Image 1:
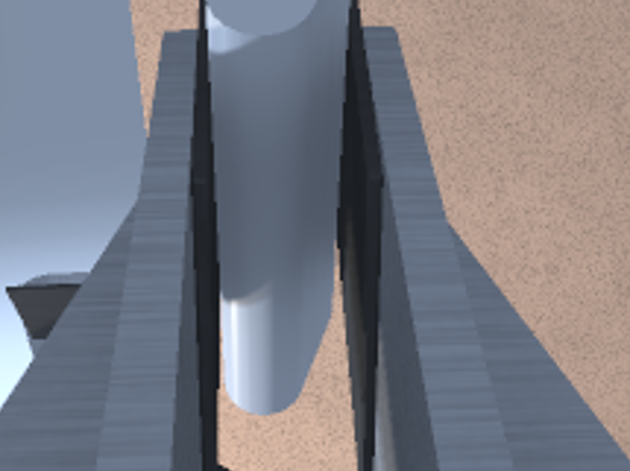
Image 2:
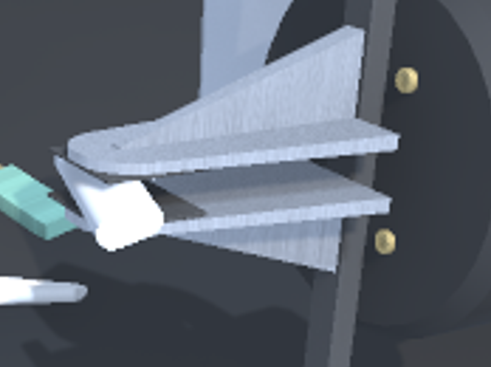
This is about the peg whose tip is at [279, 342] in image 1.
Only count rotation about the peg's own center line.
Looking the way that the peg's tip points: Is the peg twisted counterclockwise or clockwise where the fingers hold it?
Clockwise
